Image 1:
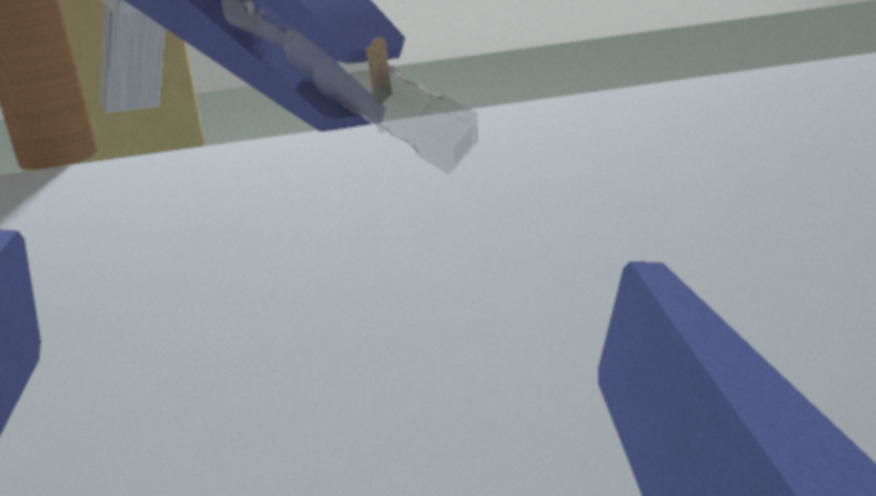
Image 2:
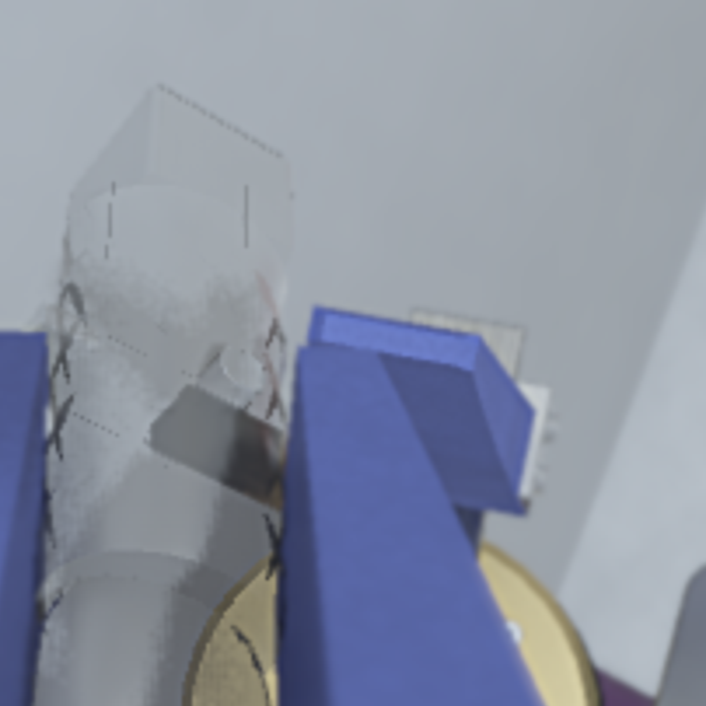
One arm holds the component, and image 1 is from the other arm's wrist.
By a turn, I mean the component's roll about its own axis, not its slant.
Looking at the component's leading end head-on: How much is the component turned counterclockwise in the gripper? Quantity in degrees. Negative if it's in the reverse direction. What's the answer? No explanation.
+31
